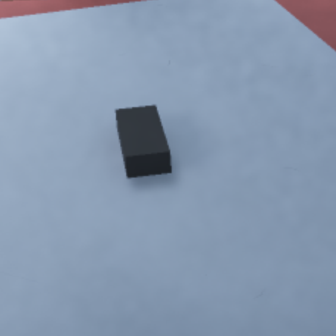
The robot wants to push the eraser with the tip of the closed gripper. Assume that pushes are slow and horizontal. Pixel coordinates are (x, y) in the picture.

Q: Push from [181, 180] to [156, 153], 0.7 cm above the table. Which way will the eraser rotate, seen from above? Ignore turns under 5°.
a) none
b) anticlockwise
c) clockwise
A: a
